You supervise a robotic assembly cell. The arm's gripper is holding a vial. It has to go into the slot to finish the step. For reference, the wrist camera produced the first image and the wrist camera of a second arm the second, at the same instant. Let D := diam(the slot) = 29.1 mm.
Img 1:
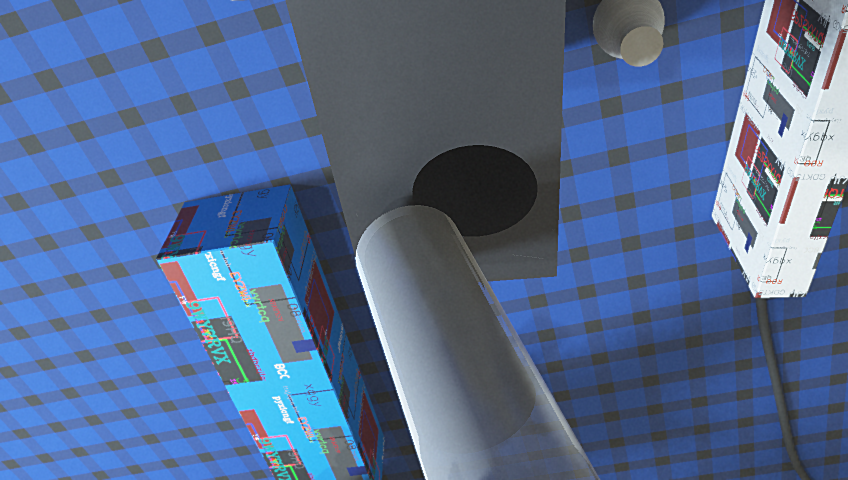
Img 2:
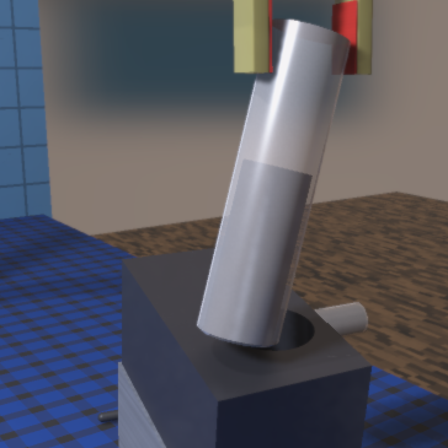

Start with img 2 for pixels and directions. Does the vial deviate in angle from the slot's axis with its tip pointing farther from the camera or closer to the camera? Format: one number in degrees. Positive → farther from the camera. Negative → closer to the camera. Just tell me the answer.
-17.7
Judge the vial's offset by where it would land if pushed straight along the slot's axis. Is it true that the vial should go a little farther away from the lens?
Yes
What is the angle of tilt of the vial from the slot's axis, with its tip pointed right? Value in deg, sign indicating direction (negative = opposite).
-9.4
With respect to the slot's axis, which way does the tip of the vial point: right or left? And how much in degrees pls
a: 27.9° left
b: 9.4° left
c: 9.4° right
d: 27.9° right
b
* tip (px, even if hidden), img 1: [407, 249]
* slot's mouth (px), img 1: [474, 193]
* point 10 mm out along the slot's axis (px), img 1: [476, 224]
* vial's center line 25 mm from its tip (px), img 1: [436, 313]
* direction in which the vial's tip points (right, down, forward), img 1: [-0.26, -0.53, 0.81]
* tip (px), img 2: [237, 335]
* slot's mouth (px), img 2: [271, 327]
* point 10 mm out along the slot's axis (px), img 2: [273, 301]
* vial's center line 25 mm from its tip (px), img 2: [256, 257]
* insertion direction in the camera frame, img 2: [-0.10, 0.94, 0.34]
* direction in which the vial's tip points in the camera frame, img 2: [-0.23, 0.97, 0.02]
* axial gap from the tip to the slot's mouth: 0.63 cm
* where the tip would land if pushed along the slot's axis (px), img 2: [236, 353]
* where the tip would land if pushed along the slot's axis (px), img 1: [408, 230]
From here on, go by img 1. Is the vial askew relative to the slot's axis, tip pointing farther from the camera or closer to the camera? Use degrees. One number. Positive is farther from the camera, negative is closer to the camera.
13.1
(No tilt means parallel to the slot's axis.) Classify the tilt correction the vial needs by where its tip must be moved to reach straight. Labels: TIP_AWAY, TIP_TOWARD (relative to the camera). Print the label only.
TIP_TOWARD
